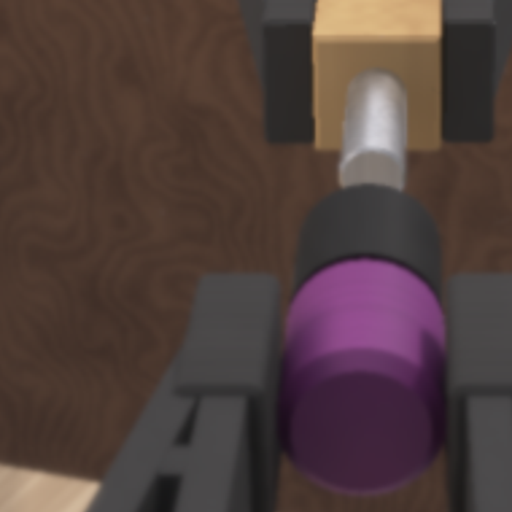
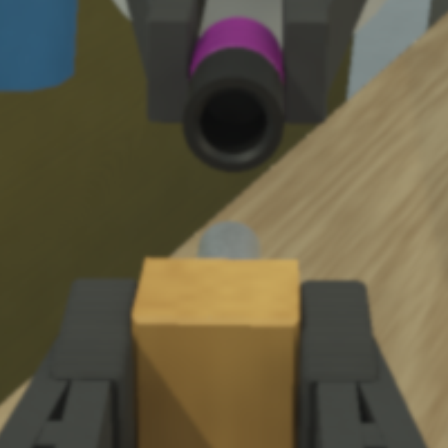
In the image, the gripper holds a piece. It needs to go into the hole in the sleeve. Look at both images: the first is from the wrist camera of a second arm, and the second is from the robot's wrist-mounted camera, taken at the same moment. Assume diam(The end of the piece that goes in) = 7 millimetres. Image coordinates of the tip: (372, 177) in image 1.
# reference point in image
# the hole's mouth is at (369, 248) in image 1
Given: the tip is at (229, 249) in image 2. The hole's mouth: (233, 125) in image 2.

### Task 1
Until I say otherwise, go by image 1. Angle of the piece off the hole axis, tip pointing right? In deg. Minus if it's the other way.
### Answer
-0.4
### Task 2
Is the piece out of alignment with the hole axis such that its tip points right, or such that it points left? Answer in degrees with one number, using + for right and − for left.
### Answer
-0.4
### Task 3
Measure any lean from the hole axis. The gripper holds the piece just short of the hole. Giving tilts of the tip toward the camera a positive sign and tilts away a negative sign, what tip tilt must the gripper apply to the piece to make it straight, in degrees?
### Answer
+2.9°
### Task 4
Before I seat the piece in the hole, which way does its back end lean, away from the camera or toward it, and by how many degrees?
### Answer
Toward the camera, by 2.9 degrees.
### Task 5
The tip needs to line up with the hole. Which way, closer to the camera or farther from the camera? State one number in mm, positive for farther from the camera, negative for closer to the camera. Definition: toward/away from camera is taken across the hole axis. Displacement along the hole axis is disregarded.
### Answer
-5.2
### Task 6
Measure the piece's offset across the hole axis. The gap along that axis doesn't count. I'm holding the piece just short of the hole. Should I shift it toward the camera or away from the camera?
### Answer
I should shift it toward the camera.
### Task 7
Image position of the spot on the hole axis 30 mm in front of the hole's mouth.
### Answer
(375, 115)
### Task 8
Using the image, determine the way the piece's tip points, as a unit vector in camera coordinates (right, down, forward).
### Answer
[-0.01, 0.41, -0.91]
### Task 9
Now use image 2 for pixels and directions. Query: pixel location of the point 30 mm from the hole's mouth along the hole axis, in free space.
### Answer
(226, 221)
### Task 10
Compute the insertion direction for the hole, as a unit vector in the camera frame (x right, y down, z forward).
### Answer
[0.02, -0.32, 0.95]
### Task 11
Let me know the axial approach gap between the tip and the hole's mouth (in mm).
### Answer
25.7
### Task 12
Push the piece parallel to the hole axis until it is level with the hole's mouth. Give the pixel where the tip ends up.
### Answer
(235, 163)
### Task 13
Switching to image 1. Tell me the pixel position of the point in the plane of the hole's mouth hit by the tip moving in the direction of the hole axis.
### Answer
(366, 299)
